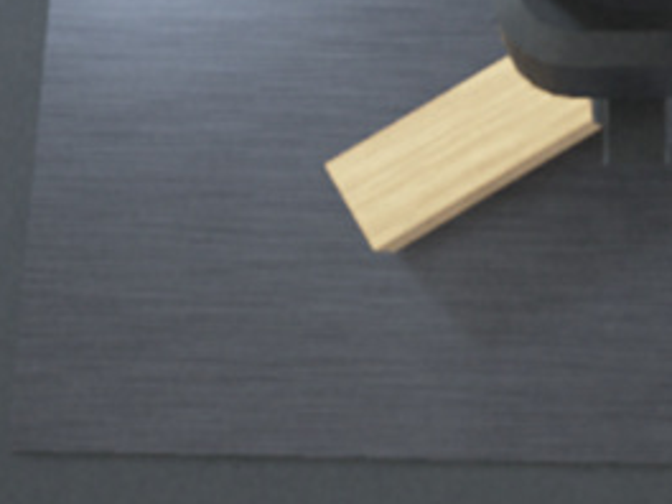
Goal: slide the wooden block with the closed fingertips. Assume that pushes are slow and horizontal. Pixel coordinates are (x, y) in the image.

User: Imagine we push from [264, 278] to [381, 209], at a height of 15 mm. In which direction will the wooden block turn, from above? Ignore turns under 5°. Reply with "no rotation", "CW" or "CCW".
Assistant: no rotation
